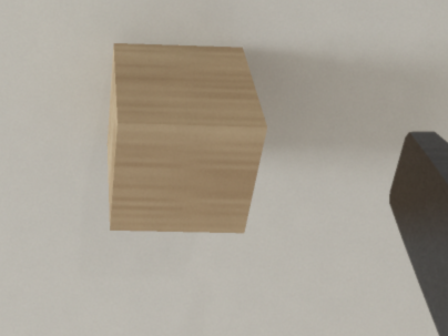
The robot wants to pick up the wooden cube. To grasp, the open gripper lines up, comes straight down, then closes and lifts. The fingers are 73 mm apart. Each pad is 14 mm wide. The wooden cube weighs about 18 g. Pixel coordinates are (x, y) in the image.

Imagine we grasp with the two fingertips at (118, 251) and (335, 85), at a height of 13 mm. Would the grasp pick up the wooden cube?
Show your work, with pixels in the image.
Way in: clear.
The fingers overlap it by 18 mm from their tips.
They meet a corner or a slope.
That's too steep for friction to hold.
Answer: No.
